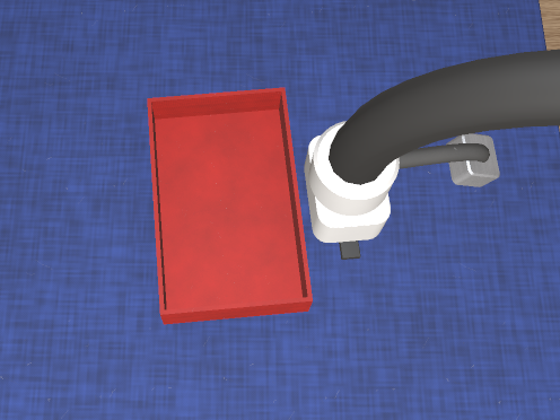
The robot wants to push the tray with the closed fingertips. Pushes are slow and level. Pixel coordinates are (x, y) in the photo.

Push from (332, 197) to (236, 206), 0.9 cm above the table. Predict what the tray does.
It slides along with almost no turn.
